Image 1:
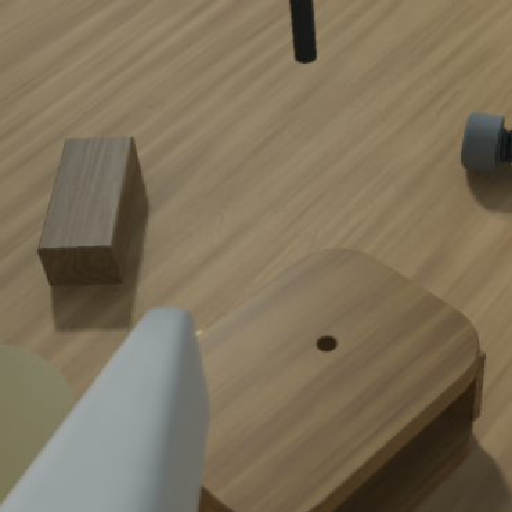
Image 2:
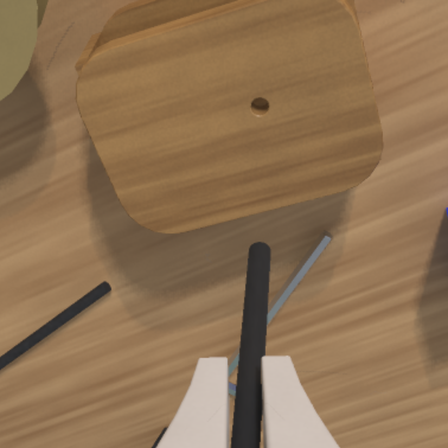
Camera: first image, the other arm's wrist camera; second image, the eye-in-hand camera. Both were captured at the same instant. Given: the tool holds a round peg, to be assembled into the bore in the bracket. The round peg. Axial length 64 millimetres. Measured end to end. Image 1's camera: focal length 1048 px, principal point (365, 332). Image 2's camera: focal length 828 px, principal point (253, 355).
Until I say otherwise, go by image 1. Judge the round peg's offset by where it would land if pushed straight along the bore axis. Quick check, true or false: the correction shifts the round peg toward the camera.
True
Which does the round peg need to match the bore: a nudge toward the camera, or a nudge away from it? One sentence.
It needs a nudge toward the camera.
